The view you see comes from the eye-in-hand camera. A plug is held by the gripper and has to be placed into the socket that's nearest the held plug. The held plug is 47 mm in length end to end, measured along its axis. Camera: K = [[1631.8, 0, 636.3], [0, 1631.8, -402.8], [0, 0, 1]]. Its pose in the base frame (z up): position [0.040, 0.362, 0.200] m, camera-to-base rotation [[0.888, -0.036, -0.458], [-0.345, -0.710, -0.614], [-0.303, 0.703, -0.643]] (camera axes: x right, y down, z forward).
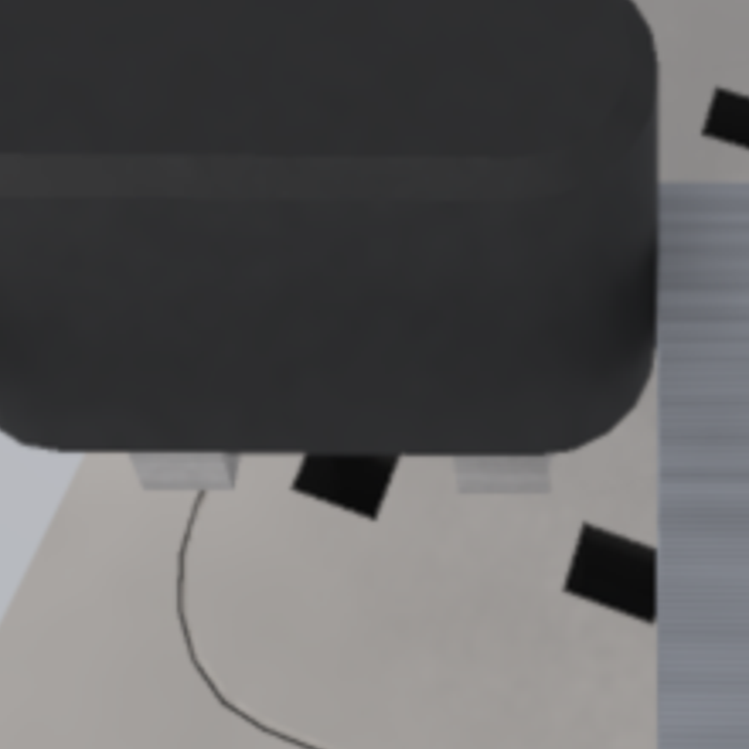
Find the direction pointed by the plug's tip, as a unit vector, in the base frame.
[-0.31, -0.94, 0.16]
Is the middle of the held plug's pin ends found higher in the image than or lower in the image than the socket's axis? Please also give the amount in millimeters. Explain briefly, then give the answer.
Tip at (351, 465), socket at (479, 521)
Gap along the axis ≈ 11.4 mm
Pushed straight in, it lands at (367, 507)
Its miss has a component of 14.0 px toward the top of the picture
Scale that way ≈ 14.81 px/mm
Offset = 14.0 / 14.81 = 0.9 mm
Final answer: Higher, 0.9 mm
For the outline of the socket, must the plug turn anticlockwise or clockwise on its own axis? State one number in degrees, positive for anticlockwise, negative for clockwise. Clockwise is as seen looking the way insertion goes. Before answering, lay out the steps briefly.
Across its tip, its midline runs from (151, 463) to (551, 467)
Matched to the socket, that would run from (174, 405) to (538, 529)
So it's rolled about 17° anticlockwise
Final answer: -17
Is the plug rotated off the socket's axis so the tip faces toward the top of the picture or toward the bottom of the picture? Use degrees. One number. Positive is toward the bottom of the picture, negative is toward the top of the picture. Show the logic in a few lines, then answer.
Tip at (351, 465)
30 mm back along its center line: (294, 233)
If it were straight, that would be at (292, 320)
The difference has a component of 90.9 px toward the top of the picture
At about 17.68 px/mm, that's 90.9 / 17.68 = 5.1 mm
Its rear end leans asin(5.1 / 30) = 10° that way, so its tip points toward the bottom of the picture
Final answer: 10
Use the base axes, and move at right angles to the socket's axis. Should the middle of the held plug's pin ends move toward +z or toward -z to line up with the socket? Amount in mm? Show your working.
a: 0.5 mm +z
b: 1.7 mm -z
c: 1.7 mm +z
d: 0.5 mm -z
Move to the right ≈ 8.5 mm, along [0.88, -0.36, -0.30]
Move toward the bottom of the picture ≈ 0.9 mm, along [0.28, -0.12, 0.95]
z: 8.5 × -0.3 + 0.9 × 0.95 = -1.7 mm
Final answer: b
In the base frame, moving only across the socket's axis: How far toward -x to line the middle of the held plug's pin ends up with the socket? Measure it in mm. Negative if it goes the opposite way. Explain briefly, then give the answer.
Move to the right ≈ 8.5 mm, along [0.88, -0.36, -0.30]
Move toward the bottom of the picture ≈ 0.9 mm, along [0.28, -0.12, 0.95]
x: 8.5 × 0.88 + 0.9 × 0.28 = 7.7 mm
Final answer: -7.7
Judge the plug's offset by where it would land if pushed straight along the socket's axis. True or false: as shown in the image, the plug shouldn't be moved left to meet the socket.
True
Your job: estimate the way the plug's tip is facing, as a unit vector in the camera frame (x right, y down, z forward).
[0.01, 0.79, 0.62]
